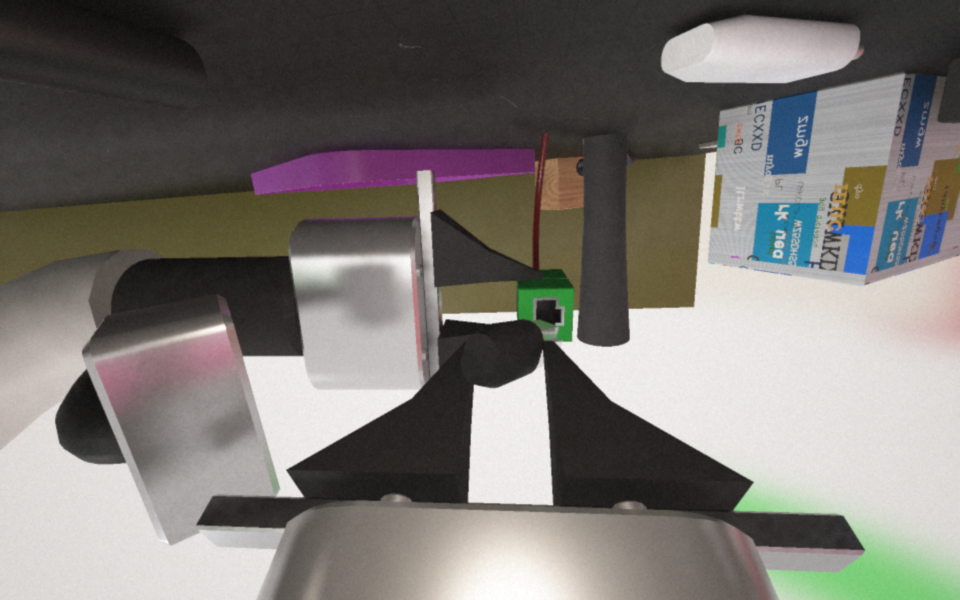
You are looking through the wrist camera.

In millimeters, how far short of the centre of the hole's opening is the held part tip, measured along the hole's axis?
30 mm

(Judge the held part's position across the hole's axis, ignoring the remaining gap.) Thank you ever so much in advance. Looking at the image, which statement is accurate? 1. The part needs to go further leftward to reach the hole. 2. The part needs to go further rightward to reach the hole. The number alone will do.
2

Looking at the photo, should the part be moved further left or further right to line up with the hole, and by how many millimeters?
Further right, 3 mm

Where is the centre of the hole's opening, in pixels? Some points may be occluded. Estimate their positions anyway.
(545, 315)

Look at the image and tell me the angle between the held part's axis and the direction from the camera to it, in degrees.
23°

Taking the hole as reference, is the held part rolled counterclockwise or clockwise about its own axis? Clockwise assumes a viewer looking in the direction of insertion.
clockwise

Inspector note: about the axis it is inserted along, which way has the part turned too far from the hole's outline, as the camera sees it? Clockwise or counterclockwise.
clockwise

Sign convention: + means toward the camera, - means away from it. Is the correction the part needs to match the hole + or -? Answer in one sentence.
The correction is -.

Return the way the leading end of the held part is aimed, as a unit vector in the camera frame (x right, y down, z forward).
[0.52, -0.02, 0.86]

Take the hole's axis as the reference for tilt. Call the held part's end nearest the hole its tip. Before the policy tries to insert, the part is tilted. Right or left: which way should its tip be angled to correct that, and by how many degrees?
Left, 22 degrees

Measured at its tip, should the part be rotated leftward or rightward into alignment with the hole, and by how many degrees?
Leftward, 22°

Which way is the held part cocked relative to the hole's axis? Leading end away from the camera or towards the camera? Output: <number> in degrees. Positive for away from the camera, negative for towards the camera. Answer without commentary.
21

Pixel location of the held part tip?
(544, 341)

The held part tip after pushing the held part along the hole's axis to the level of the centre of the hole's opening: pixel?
(537, 311)
